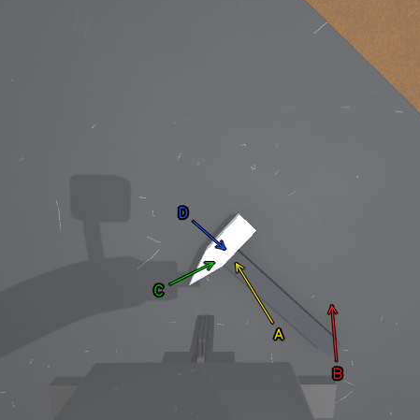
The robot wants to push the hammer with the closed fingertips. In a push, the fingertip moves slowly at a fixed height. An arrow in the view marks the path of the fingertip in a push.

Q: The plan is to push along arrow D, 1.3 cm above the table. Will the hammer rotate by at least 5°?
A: No
